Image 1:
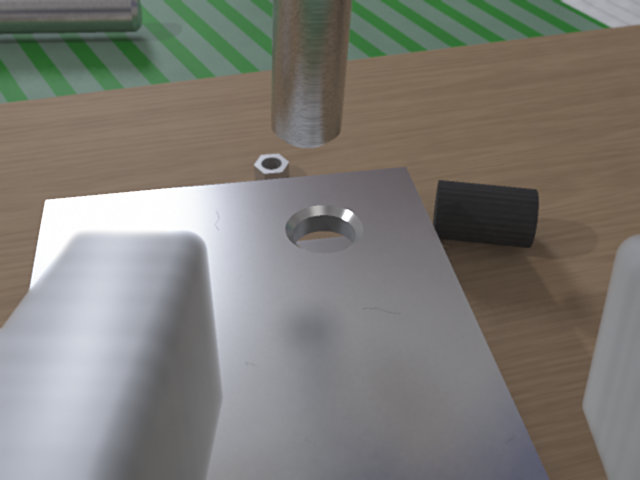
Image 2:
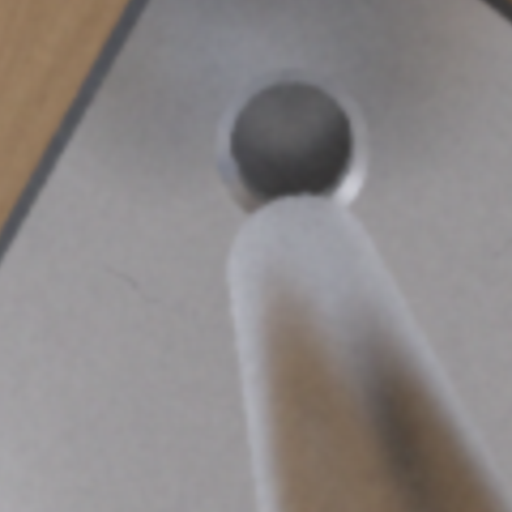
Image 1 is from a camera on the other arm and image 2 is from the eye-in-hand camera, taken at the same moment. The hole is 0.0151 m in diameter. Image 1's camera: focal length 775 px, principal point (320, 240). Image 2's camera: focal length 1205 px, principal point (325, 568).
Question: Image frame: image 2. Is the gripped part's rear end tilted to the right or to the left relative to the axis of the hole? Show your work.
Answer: Tip at (300, 265)
50 mm back along its center line: (367, 466)
If it were straight, that would be at (324, 483)
The difference has a component of 42.4 px to the right
At about 15.1 px/mm, that's 42.4 / 15.1 = 2.8 mm
Its rear end leans asin(2.8 / 50) = 3° that way, so its tip points to the left
Answer: Right
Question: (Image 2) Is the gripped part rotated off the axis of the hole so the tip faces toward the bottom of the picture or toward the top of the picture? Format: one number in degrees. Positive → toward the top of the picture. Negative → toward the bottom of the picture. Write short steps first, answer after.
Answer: Tip at (300, 265)
50 mm back along its center line: (367, 466)
If it were straight, that would be at (324, 483)
The difference has a component of 15.3 px toward the top of the picture
At about 13.63 px/mm, that's 15.3 / 13.63 = 1.1 mm
Its rear end leans asin(1.1 / 50) = 1° that way, so its tip points toward the bottom of the picture
Answer: -1
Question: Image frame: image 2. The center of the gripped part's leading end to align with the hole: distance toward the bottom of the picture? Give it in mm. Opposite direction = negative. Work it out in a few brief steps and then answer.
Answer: Tip at (300, 265), hole at (292, 151)
Gap along the axis ≈ 28.3 mm
Pushed straight in, it lands at (292, 198)
Its miss has a component of 46.8 px toward the bottom of the picture
Scale that way ≈ 8.49 px/mm
Offset = 46.8 / 8.49 = 5.5 mm
Answer: -5.5
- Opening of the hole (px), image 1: (324, 228)
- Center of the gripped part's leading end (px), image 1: (305, 133)
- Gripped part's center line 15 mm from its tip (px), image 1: (309, 69)
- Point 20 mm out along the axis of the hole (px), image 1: (324, 157)
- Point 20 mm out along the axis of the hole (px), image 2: (297, 190)
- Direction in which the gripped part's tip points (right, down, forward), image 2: [-0.11, -0.48, 0.87]
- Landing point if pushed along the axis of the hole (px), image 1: (307, 238)
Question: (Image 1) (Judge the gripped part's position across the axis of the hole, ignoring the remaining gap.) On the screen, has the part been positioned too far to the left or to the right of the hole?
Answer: It has been positioned too far to the left.
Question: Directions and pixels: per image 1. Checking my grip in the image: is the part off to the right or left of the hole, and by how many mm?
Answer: Left, 4.0 mm
